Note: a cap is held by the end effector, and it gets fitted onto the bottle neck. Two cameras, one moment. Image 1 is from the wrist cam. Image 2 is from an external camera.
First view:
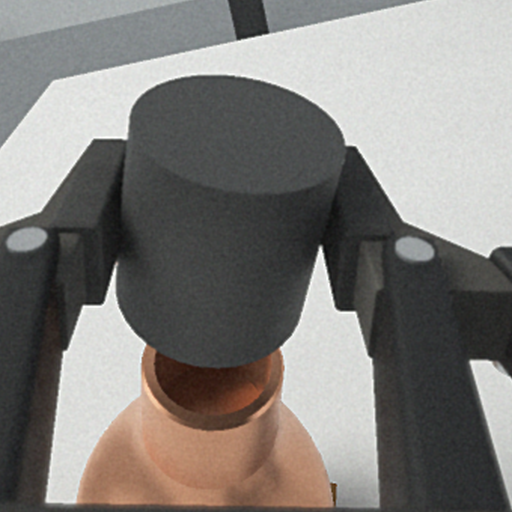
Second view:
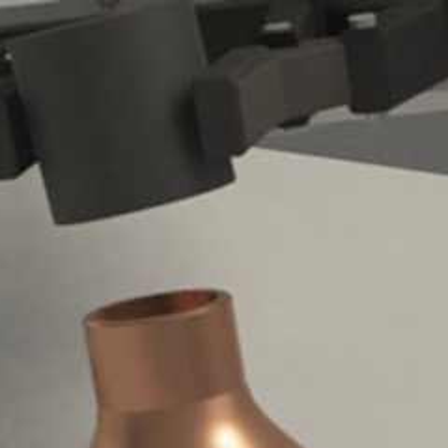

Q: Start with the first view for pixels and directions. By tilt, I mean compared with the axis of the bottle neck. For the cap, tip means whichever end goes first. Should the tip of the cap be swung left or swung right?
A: It should be swung right.
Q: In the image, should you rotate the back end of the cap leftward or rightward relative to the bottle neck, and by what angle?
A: Leftward, 6°
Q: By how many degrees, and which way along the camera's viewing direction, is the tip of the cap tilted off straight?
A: 2° away from the camera
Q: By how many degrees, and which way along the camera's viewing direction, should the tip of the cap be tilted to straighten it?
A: 2° toward the camera
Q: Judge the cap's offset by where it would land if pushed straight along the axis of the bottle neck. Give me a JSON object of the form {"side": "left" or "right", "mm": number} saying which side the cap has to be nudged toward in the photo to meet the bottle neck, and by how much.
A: {"side": "right", "mm": 1.1}
